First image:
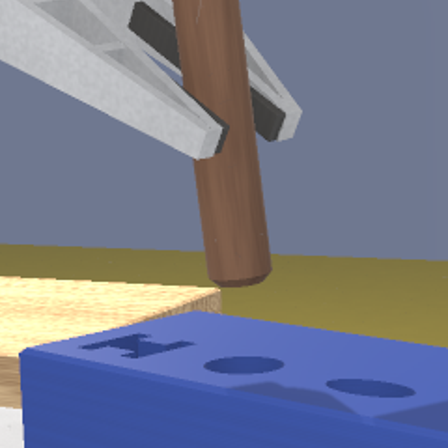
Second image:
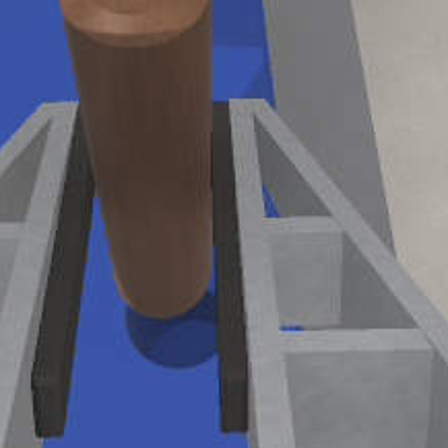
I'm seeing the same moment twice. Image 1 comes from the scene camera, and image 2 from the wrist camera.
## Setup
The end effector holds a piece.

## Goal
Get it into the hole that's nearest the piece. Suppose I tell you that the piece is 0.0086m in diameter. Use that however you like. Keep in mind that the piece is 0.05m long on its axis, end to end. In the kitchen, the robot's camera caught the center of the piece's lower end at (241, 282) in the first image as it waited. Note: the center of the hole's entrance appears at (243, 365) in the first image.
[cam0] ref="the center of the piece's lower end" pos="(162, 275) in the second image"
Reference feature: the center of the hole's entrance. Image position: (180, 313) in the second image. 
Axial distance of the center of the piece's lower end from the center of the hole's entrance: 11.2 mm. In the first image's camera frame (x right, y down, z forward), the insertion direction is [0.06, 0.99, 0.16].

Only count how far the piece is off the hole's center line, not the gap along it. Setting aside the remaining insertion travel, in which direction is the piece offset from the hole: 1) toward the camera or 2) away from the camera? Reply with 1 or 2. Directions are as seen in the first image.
2

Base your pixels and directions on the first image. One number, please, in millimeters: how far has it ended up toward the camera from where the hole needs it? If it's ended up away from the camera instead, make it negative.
-0.8 mm

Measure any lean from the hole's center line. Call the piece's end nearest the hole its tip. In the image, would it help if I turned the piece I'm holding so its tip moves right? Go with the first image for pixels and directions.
No

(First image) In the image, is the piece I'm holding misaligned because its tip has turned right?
Yes
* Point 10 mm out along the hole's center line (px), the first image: (241, 292)
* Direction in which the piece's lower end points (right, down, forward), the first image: [0.15, 0.98, 0.16]
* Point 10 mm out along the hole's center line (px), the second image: (169, 274)
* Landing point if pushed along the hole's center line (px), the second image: (175, 319)
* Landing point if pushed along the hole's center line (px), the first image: (243, 363)

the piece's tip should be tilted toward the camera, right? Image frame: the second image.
yes

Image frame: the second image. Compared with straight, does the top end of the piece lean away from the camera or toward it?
toward
